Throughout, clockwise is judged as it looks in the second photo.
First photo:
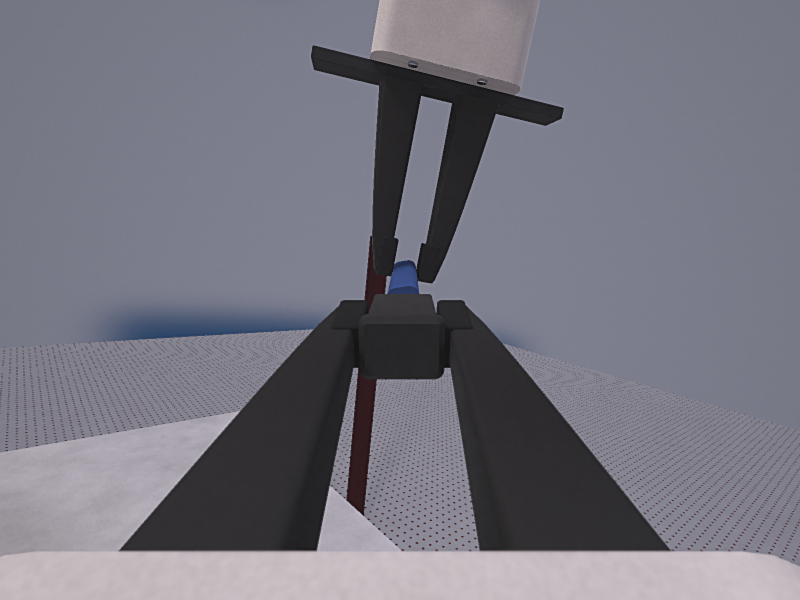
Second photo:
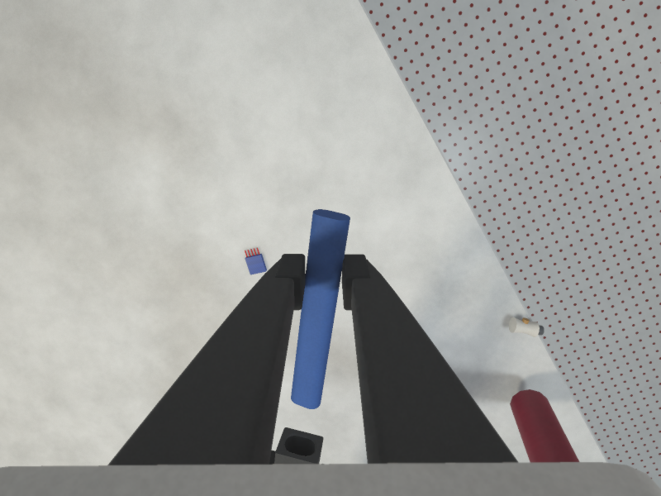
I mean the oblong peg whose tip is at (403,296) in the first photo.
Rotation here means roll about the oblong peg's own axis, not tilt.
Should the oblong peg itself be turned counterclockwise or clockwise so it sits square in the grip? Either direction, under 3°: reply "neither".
Counterclockwise
